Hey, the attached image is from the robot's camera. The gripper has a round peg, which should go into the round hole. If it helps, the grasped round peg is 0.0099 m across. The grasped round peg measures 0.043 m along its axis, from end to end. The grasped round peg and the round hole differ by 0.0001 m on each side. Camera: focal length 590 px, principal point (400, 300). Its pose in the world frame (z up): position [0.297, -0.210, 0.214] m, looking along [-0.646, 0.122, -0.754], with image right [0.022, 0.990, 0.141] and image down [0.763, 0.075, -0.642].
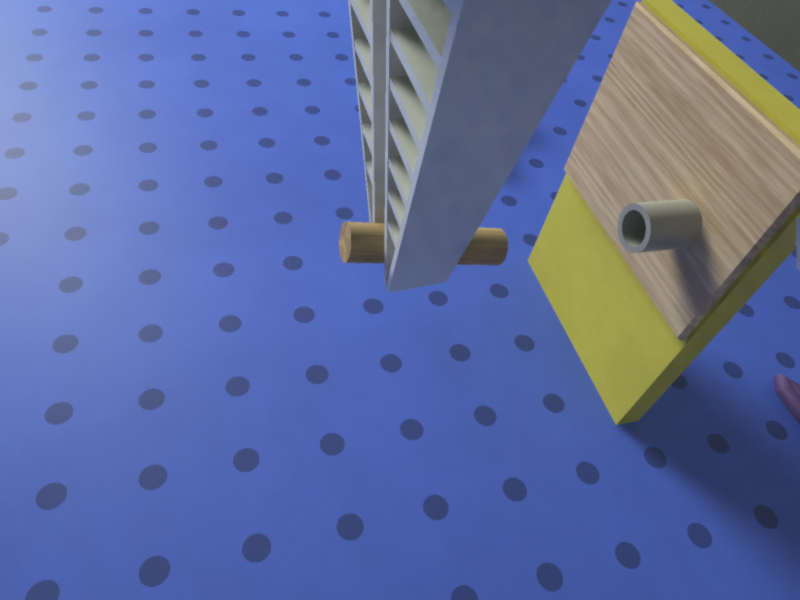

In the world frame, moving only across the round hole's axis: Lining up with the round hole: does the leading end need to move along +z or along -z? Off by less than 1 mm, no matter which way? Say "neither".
+z
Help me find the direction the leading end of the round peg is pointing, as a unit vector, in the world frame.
[-0.23, 0.96, -0.15]
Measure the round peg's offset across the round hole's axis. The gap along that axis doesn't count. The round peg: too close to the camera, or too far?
Too far
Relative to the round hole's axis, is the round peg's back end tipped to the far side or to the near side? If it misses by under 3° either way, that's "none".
near side
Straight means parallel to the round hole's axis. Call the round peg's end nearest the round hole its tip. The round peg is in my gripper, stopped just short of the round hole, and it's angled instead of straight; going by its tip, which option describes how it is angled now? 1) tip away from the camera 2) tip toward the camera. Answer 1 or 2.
1
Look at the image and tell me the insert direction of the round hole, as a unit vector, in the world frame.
[-0.24, 0.97, 0.00]
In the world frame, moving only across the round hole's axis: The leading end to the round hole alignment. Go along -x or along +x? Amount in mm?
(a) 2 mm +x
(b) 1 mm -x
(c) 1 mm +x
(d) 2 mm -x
a
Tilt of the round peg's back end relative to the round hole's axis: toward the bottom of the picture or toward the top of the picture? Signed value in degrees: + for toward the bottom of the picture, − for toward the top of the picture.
-6
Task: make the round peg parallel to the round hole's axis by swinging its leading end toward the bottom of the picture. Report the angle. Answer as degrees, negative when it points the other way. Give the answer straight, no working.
-6
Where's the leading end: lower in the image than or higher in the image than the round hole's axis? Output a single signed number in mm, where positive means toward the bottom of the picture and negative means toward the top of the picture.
+2
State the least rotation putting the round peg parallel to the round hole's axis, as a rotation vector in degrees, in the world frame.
[8, 2, 0]
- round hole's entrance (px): (633, 228)
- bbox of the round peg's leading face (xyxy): [488, 228, 508, 265]
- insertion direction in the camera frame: [0.96, -0.11, 0.27]
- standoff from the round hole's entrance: 39 mm
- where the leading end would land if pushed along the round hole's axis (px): (622, 235)
